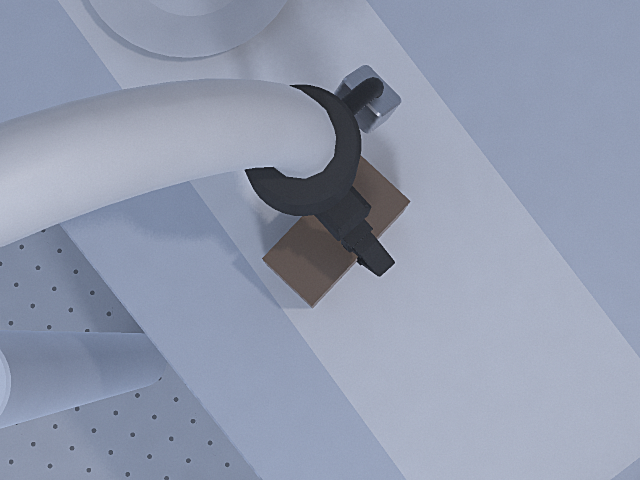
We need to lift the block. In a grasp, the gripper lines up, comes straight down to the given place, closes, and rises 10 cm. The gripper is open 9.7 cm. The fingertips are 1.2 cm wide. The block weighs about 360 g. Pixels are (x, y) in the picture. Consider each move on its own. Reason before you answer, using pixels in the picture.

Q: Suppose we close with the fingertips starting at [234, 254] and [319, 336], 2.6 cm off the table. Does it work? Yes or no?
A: Way in: clear.
Between the pads: nothing. They close 0.7 cm to the side of it.
Answer: No

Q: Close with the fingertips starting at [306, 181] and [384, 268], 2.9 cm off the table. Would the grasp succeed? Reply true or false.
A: Way in: clear.
The fingers overlap it by 3.7 cm from their tips.
Width at the pads: 5.4 cm
Once gripped, the pads press on it about 5° from head-on.
Weight: about 360 g
Center of mass: [335, 234], 1.2 cm horizontally from the middle of where it's gripped
The pads can hold that.
Answer: true

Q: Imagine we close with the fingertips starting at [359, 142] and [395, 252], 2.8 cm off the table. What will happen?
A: Way in: clear.
The fingers overlap it by 3.8 cm from their tips.
They meet a corner or a slope.
That's too steep for friction to hold.
Answer: It slips out as the fingers close.

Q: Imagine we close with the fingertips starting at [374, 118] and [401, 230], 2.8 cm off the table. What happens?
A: Way in: clear.
The fingers overlap it by 3.8 cm from their tips.
They only catch its edge, so the first finger pushes it aside.
Answer: A finger catches its edge, and pushes it aside.

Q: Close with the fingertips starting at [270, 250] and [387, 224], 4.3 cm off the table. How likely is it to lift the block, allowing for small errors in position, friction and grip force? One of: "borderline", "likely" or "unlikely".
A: Way in: a finger hits the block at [390, 213].
Answer: unlikely
